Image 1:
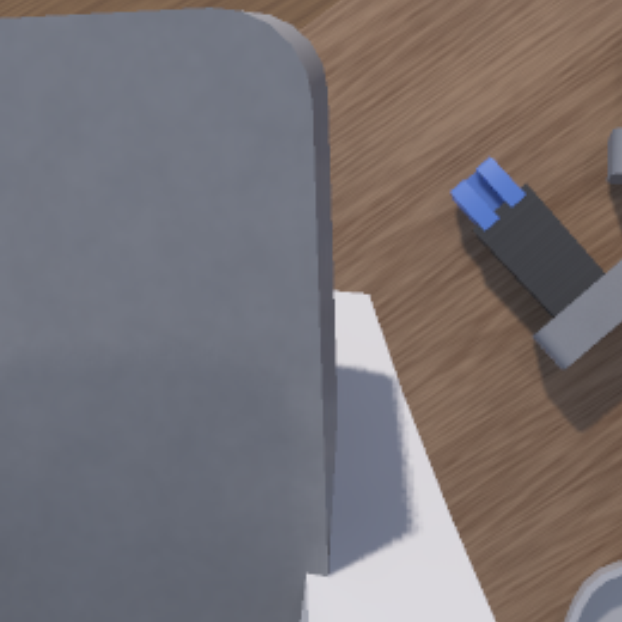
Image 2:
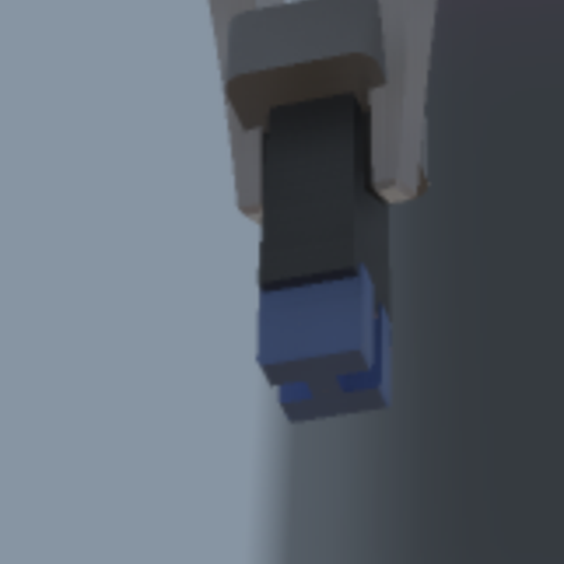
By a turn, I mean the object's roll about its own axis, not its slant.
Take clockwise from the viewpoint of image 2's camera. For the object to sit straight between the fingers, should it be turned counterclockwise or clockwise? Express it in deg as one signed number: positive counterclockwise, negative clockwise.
+8
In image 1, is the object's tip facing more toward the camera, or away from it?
away
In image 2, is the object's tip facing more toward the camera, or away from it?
toward
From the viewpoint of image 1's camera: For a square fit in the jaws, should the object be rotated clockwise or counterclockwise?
clockwise
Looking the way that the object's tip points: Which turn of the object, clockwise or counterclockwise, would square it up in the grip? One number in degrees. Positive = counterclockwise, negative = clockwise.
-8
